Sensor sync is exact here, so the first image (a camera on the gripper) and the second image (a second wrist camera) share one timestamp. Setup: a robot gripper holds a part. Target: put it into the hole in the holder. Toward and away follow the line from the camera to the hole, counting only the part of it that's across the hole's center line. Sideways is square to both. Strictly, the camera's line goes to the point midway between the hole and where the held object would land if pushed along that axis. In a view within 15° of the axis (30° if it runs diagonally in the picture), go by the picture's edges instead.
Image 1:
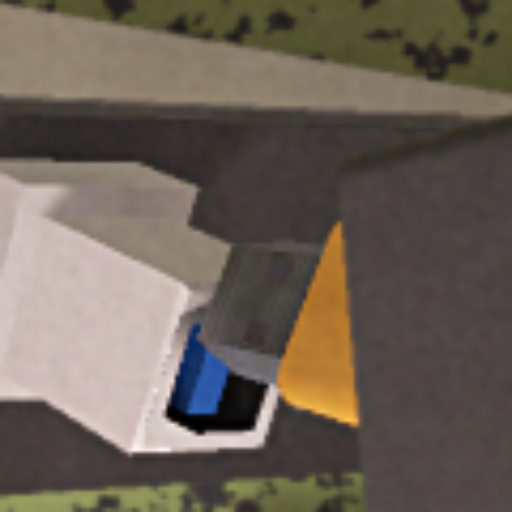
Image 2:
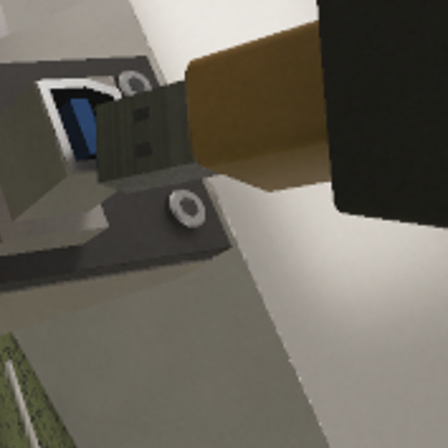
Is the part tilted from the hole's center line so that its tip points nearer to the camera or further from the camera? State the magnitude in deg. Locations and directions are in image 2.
7.7 deg nearer
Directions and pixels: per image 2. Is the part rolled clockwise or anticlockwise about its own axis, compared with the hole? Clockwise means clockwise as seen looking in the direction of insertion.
Clockwise
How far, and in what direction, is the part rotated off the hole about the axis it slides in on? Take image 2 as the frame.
14.0 degrees clockwise
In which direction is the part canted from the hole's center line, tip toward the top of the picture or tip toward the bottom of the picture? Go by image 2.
Up
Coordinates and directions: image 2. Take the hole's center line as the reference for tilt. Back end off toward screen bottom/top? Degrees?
Toward screen bottom, 20.0°
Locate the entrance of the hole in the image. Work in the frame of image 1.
(226, 370)
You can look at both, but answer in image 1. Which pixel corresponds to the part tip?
(267, 310)
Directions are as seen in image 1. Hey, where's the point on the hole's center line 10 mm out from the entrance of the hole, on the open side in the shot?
(359, 440)
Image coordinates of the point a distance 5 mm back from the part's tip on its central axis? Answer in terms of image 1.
(319, 320)
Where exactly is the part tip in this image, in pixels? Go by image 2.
(118, 153)
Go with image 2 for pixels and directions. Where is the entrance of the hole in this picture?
(92, 122)
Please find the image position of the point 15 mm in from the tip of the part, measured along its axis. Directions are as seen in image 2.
(257, 119)
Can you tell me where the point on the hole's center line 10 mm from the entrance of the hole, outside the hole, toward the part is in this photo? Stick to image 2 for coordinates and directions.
(146, 74)
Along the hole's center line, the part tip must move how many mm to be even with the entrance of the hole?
2 mm
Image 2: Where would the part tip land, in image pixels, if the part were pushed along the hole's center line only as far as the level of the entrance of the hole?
(110, 160)
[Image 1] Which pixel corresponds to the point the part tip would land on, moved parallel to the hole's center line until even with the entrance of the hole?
(245, 300)
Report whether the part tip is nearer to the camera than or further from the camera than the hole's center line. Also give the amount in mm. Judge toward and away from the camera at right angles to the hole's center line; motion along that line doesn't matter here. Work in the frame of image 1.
2 mm nearer
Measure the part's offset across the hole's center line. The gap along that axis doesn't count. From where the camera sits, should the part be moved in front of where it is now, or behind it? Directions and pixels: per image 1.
behind
